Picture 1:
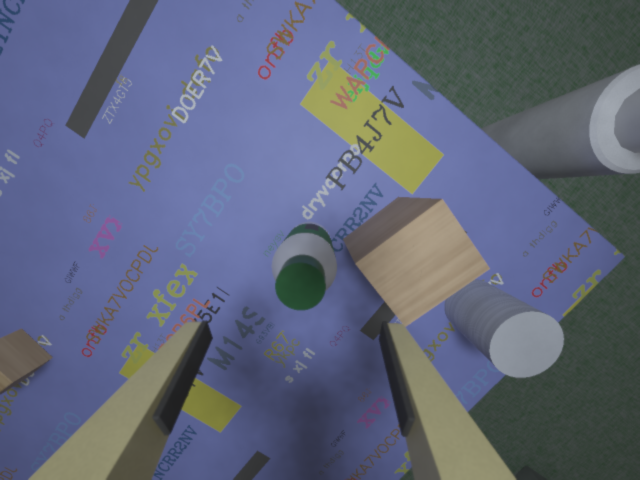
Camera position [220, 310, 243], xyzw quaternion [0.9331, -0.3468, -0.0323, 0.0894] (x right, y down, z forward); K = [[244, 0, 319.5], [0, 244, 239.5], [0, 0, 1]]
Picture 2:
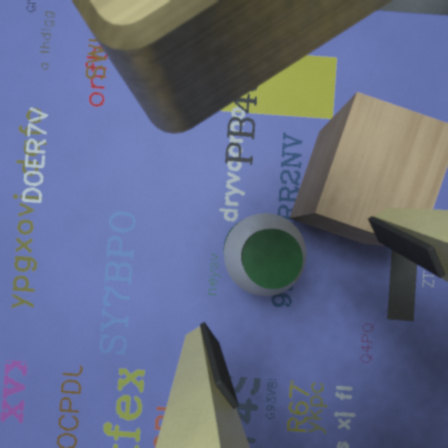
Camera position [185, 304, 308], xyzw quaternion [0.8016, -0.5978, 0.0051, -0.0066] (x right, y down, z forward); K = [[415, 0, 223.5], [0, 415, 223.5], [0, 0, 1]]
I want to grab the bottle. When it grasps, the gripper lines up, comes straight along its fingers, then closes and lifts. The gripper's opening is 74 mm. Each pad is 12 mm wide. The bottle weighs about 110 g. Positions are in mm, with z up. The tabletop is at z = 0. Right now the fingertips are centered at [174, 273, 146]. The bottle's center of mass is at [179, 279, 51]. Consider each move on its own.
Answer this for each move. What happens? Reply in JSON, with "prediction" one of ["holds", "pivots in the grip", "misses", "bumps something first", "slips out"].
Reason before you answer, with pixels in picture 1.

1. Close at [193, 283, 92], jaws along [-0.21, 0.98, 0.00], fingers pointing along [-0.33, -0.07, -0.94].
Open fingertips: [268, 218] and [360, 286]
Their height above the table: 92 mm
Way in: clear.
The fingers overlap it by 13 mm from their tips.
They meet a corner or a slope.
That's too steep for friction to hold.
Answer: {"prediction": "slips out"}

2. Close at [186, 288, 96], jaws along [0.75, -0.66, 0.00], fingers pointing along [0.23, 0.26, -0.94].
Open fingertips: [241, 256] and [360, 258]
Their height above the table: 96 mm
Way in: clear.
The fingers overlap it by 24 mm from their tips.
Width at the pads: 28 mm
Once gripped, the pads press on it head-on.
Weight: about 110 g
Center of mass: [306, 256]
The pads can hold that.
Answer: {"prediction": "holds"}

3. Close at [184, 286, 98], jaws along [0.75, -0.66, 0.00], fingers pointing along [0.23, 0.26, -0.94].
Open fingertips: [241, 261] and [360, 262]
Their height above the table: 98 mm
Way in: clear.
The fingers overlap it by 23 mm from their tips.
Width at the pads: 28 mm
Once gripped, the pads press on it head-on.
Weight: about 110 g
Center of mass: [306, 256]
The pads can hold that.
Answer: {"prediction": "holds"}
